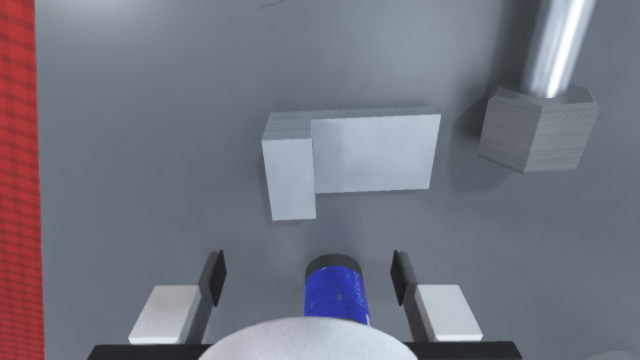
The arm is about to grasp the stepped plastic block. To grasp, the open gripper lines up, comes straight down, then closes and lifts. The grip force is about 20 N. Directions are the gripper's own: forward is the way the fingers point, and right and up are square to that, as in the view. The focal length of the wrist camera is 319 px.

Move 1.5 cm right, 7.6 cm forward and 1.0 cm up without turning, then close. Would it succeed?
No
